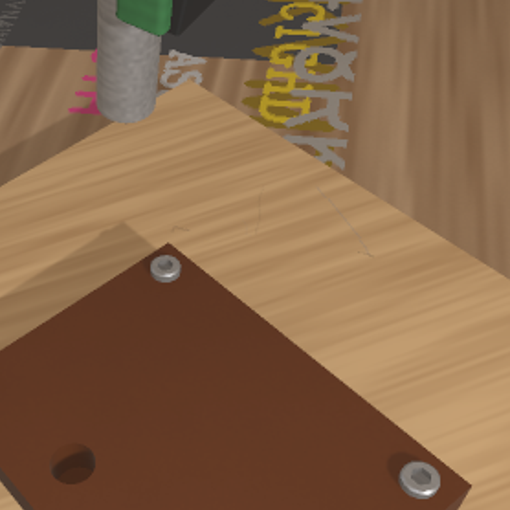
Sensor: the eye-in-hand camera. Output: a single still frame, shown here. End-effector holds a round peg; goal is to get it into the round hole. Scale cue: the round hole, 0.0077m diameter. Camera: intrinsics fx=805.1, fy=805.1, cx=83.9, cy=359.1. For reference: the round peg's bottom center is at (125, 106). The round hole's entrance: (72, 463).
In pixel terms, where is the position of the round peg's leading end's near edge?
(128, 123)
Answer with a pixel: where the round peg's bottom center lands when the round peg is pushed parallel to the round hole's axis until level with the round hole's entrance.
(144, 360)
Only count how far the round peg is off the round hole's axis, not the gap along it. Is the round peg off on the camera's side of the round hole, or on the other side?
the other side
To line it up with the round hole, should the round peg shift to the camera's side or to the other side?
the camera's side
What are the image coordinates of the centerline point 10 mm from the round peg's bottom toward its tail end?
(129, 37)
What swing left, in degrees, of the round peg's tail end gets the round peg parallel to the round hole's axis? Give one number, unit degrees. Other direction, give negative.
5
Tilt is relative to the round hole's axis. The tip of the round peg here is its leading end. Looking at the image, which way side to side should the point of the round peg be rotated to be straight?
Right
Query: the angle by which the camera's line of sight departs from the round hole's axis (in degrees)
30°
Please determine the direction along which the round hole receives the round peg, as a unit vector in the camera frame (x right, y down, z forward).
[0.10, 0.60, 0.80]
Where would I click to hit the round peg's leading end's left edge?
(101, 108)
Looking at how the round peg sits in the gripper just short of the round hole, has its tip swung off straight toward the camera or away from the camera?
Its tip has swung 5° away from the camera.
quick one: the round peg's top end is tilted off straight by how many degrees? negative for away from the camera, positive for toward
+5°
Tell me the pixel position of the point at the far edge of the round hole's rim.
(70, 443)
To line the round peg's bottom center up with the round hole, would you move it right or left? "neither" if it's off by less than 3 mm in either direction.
Left
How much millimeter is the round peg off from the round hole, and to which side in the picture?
15 mm to the right
